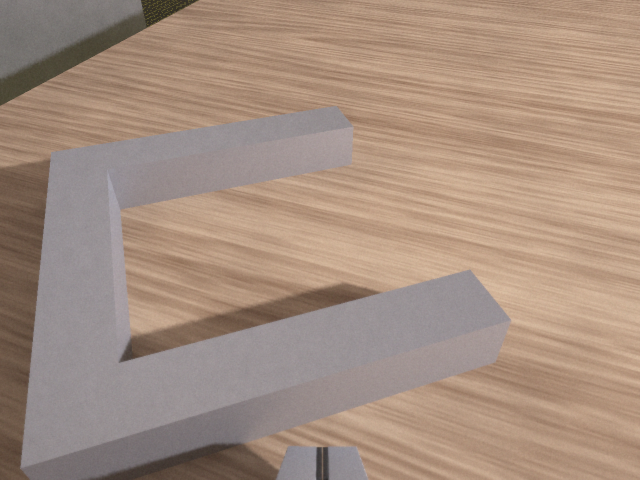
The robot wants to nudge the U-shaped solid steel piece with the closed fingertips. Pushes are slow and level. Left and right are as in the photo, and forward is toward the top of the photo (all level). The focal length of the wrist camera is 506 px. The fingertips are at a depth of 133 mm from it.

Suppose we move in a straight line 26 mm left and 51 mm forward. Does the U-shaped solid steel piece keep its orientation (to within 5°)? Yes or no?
Yes
